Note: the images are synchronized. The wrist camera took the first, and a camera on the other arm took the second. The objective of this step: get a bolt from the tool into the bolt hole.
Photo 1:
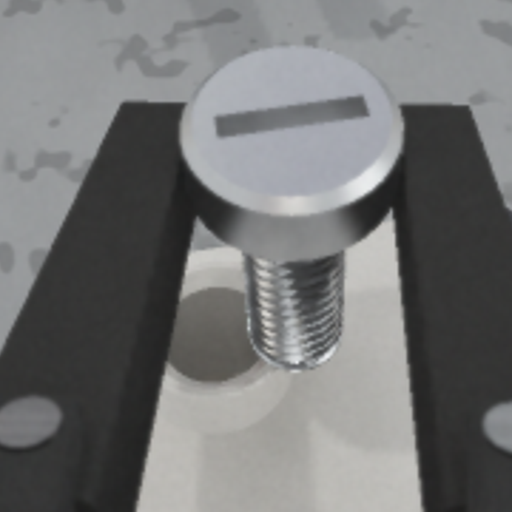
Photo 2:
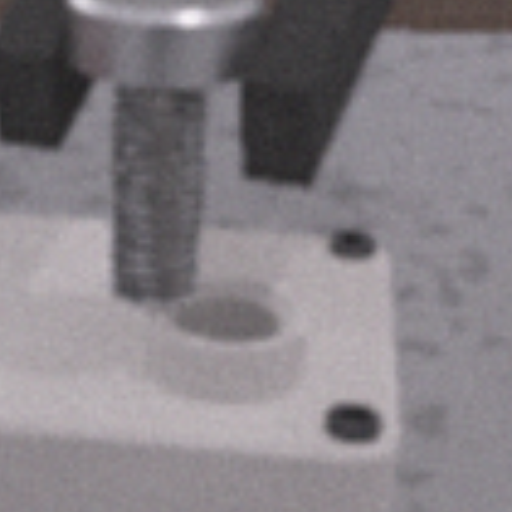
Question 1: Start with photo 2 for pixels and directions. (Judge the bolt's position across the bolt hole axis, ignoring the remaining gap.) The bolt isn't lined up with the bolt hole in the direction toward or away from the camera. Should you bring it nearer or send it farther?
Nearer
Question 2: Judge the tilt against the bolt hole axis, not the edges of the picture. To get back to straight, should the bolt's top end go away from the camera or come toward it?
Toward
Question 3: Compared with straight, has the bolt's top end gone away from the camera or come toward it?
Away
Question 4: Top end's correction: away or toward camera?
toward
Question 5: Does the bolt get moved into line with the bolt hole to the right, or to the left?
right
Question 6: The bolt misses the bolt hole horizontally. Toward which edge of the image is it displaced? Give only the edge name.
left
